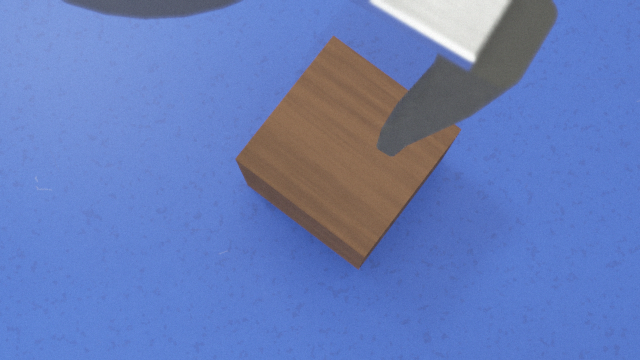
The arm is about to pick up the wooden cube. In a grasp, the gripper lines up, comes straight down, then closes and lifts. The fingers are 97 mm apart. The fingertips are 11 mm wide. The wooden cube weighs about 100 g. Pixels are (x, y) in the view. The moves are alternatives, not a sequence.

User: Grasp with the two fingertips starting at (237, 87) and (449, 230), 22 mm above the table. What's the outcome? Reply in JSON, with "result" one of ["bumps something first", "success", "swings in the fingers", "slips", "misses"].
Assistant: {"result": "success"}

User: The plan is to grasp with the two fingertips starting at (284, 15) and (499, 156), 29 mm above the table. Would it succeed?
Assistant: No.

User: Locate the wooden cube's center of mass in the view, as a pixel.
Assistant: (346, 159)

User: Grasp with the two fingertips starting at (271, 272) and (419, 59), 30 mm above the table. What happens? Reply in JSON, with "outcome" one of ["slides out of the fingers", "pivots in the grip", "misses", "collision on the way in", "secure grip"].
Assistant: {"outcome": "secure grip"}

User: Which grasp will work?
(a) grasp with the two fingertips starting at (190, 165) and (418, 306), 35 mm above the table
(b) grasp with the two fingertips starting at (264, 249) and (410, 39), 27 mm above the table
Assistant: (b)

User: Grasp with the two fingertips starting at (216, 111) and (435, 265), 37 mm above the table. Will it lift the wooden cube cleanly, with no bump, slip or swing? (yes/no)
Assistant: yes

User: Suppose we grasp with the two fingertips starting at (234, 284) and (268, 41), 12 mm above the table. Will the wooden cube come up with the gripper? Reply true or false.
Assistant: false

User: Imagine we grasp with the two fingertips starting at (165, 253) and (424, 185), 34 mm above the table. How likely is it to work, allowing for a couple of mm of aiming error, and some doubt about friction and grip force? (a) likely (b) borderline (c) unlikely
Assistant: c

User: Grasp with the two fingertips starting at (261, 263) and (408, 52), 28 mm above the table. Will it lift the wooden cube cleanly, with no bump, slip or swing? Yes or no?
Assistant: Yes
